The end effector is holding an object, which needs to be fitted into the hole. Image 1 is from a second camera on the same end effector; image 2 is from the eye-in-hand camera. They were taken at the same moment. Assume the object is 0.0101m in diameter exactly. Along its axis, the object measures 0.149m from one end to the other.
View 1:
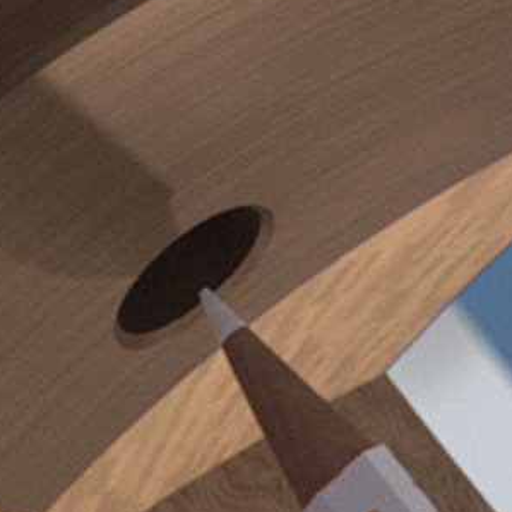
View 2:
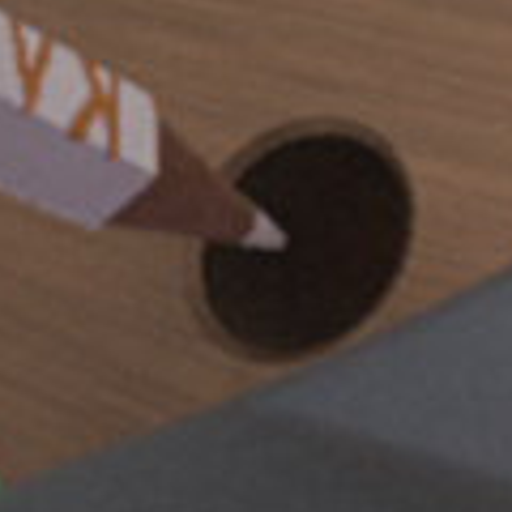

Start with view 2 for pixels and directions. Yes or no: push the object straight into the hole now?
Yes. It's lined up and straight, so push it straight in.
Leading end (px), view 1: (203, 292)
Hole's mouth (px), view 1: (195, 278)
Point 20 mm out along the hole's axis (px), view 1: (309, 438)
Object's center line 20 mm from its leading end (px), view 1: (321, 454)
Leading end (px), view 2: (278, 241)
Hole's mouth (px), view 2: (295, 239)
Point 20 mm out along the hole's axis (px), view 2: (143, 165)
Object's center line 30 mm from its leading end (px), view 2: (30, 120)
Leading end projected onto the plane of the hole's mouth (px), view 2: (292, 247)
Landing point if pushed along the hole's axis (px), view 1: (193, 276)

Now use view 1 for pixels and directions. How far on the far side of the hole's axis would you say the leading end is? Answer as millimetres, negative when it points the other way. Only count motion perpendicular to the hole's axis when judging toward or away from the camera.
-0.6
